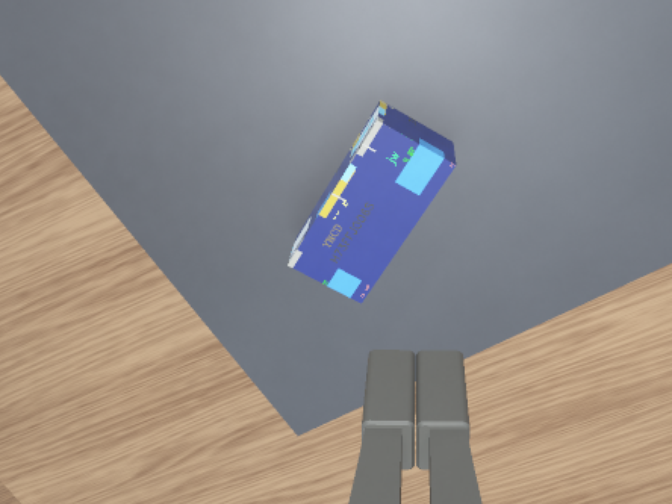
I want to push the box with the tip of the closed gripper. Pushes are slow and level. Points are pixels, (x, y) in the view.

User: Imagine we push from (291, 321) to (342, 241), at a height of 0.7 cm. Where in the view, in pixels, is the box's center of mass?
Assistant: (370, 203)

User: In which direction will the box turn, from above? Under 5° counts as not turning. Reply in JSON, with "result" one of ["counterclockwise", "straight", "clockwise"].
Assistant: {"result": "straight"}
